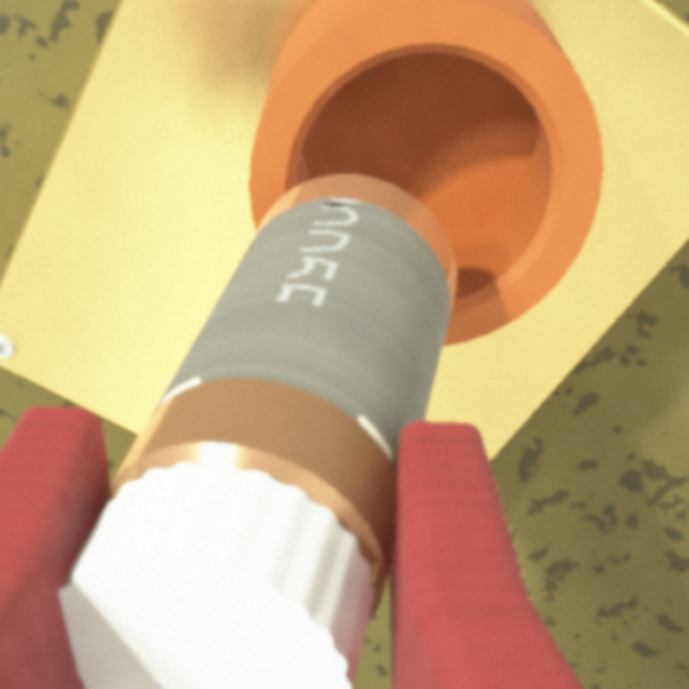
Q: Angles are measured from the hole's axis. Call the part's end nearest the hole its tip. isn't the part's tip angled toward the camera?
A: yes
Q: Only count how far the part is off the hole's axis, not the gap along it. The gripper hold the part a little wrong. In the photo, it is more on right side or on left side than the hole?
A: Left side
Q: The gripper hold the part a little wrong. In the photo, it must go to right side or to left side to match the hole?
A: Right side
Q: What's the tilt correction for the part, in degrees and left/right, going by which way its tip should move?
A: 11° left
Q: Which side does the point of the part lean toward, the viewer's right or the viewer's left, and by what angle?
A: The viewer's right, 11°
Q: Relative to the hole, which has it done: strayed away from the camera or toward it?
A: away
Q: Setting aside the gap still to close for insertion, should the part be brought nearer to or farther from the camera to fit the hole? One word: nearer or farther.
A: nearer
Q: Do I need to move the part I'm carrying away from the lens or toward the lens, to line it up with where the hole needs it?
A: I need to move it toward the lens.
